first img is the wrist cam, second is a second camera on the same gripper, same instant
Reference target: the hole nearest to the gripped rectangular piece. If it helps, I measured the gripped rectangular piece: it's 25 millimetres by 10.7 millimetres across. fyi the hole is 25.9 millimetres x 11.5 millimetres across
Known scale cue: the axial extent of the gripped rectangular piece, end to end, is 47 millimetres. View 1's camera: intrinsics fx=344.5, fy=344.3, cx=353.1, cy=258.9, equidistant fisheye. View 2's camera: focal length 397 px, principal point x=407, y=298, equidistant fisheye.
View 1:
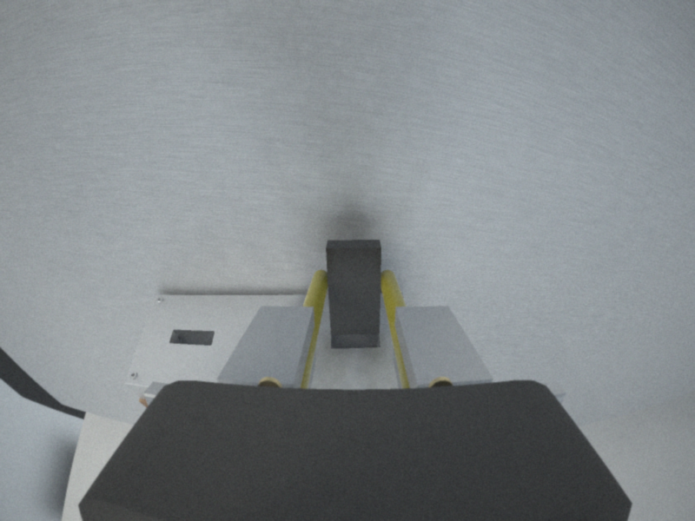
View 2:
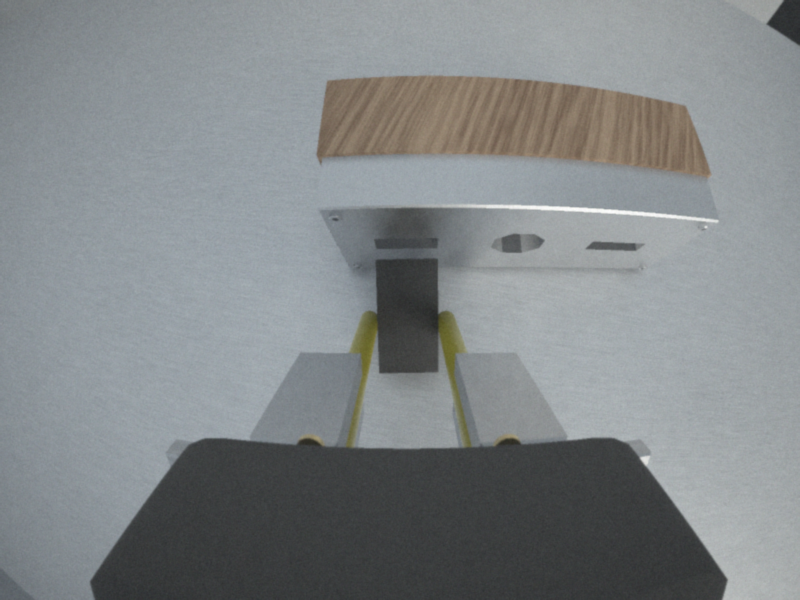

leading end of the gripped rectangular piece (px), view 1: x=355, y=328
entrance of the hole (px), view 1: x=355, y=338
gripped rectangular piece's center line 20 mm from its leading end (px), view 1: x=354, y=295
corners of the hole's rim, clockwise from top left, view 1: x=331, y=330, x=378, y=329, x=380, y=347, x=331, y=348
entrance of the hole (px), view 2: x=406, y=243
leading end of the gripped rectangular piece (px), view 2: x=406, y=259
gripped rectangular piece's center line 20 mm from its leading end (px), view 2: x=407, y=306
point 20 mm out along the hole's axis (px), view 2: x=406, y=290
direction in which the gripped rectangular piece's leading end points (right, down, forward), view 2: [-0.02, -0.99, -0.14]
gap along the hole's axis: 5.6 mm
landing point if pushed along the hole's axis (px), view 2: x=406, y=246
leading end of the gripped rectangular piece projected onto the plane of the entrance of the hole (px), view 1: x=355, y=334

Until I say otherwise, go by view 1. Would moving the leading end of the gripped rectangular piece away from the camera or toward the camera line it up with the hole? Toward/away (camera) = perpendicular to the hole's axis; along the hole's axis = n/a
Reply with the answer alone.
toward

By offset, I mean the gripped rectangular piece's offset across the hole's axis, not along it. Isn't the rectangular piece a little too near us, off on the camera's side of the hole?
No

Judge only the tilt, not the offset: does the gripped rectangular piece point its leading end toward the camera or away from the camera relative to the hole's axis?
toward

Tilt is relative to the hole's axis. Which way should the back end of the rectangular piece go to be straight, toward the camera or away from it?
Toward the camera, by 21°.

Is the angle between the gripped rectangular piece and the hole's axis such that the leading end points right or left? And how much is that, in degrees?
1° right
